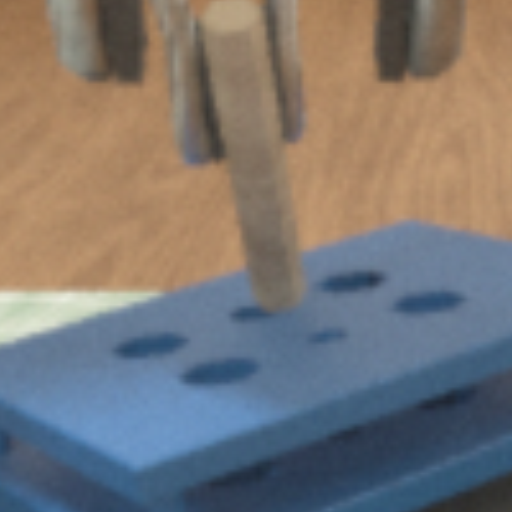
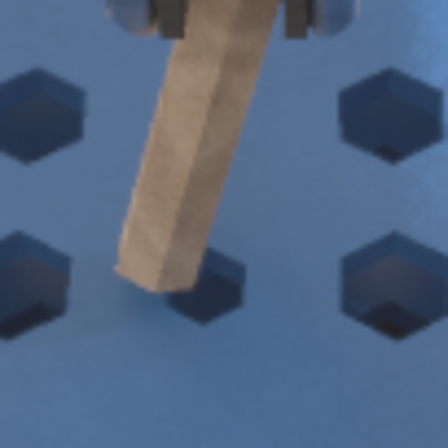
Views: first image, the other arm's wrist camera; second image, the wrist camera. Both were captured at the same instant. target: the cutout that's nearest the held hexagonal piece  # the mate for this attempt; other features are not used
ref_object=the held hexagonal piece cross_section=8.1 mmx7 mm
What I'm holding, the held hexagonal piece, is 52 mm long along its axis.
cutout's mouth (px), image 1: [253, 312]
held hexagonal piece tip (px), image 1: [279, 292]
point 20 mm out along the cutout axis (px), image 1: [234, 180]
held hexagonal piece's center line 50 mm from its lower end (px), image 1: [233, 29]
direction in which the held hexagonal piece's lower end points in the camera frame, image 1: [0.09, 0.65, 0.76]
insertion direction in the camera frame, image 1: [0.12, 0.94, 0.31]
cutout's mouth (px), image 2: [204, 285]
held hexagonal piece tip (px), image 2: [155, 267]
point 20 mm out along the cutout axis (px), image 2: [188, 167]
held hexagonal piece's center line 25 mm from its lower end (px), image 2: [224, 29]
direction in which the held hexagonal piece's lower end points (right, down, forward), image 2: [-0.29, 0.79, 0.54]
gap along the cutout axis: 2.0 mm
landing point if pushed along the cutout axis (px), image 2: [157, 278]
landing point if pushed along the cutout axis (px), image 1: [281, 305]
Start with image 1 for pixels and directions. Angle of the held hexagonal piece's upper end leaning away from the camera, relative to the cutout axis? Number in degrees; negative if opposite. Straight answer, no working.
-31
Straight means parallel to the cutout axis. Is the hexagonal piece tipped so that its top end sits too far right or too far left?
left
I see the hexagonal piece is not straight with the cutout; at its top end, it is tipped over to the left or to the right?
It is tipped to the left.
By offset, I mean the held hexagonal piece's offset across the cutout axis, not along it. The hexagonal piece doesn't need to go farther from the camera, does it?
No, it doesn't.
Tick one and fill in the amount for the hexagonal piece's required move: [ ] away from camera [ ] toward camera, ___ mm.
Toward camera, 1.6 mm
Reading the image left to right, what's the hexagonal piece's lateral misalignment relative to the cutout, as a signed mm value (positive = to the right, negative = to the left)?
+4.2 mm
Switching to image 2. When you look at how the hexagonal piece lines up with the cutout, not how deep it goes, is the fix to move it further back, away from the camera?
No
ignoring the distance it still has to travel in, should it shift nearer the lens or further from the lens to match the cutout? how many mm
nearer the lens, 1.5 mm
